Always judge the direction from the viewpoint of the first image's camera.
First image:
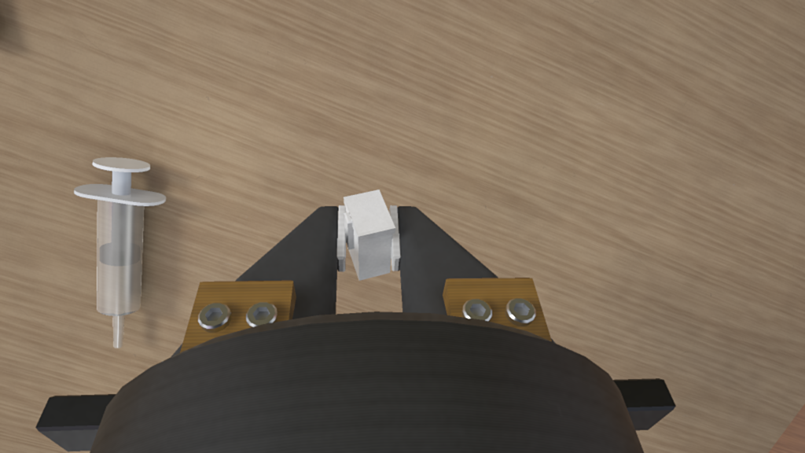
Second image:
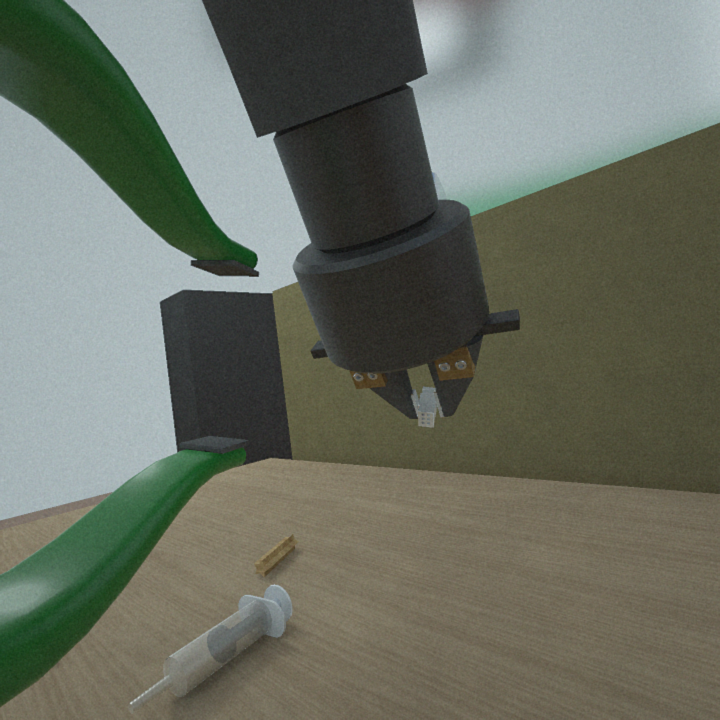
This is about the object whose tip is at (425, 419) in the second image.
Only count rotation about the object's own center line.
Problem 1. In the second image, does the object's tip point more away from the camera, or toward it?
Toward

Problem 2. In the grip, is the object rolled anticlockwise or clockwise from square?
Anticlockwise

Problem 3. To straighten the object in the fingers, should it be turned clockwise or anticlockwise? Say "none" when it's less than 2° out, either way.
Clockwise
